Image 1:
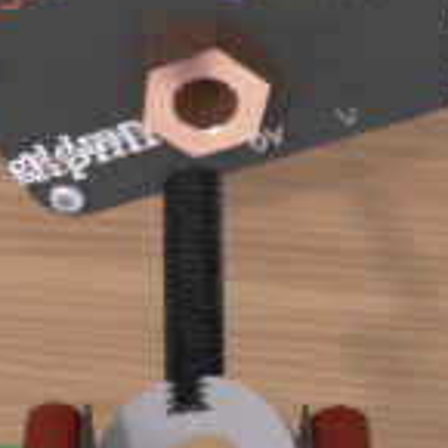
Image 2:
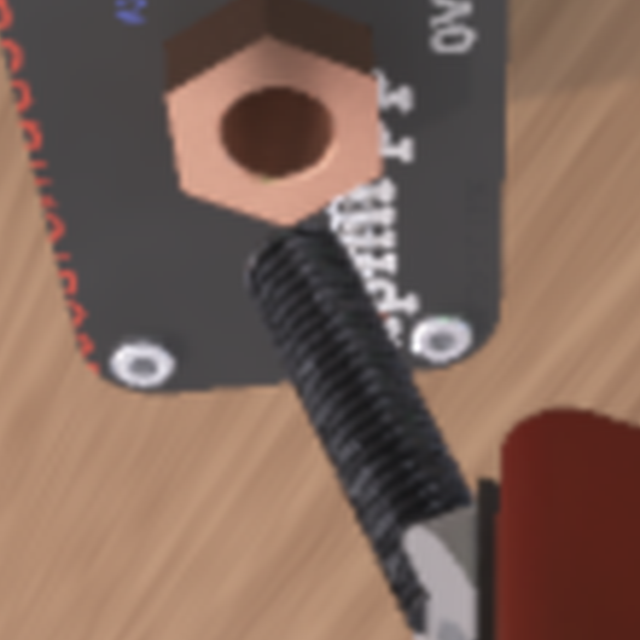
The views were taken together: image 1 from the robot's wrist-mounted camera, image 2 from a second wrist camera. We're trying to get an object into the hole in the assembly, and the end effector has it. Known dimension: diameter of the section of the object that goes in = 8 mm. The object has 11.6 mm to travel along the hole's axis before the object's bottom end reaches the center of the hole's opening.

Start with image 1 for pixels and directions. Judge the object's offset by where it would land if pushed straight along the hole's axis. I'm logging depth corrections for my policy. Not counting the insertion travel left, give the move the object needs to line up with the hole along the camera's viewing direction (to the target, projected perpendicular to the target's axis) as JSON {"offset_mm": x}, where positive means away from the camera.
{"offset_mm": -0.9}

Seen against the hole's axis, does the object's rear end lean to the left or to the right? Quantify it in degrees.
Right, 1°

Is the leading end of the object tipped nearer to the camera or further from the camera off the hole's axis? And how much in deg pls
Nearer, 17°
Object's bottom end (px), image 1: [192, 176]
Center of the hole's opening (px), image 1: [205, 106]
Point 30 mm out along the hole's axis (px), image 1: [203, 287]
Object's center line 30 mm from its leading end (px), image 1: [195, 405]
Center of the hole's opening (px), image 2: [277, 136]
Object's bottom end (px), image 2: [293, 260]
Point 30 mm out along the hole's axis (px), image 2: [304, 435]
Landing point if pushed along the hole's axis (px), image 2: [283, 154]
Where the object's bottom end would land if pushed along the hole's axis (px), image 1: [194, 111]

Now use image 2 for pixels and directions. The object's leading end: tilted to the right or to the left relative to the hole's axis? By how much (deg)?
Left, 17°

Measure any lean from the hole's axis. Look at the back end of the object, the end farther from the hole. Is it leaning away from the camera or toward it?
Away

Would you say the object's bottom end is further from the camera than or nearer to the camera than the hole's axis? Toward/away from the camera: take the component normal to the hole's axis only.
Further
